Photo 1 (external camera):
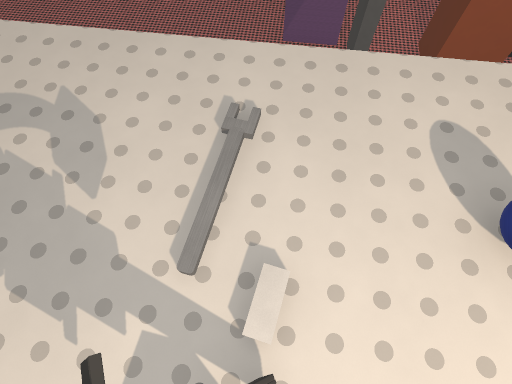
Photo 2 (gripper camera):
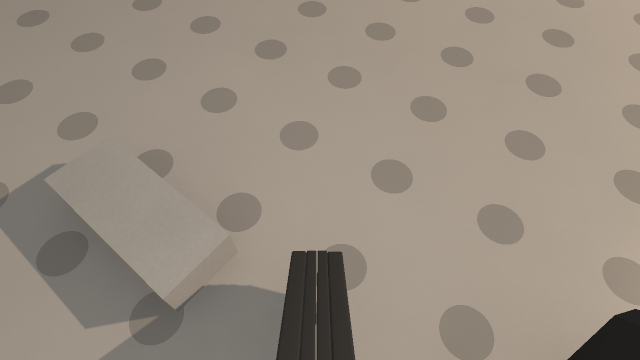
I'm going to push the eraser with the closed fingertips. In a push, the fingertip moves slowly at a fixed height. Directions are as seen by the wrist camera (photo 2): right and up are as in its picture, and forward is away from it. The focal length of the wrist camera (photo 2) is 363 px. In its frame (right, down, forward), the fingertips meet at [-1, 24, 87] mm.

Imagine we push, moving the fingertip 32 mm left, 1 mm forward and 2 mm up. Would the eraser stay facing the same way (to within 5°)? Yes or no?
No

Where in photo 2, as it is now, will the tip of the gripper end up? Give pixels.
[185, 268]

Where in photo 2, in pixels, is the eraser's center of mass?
[141, 215]
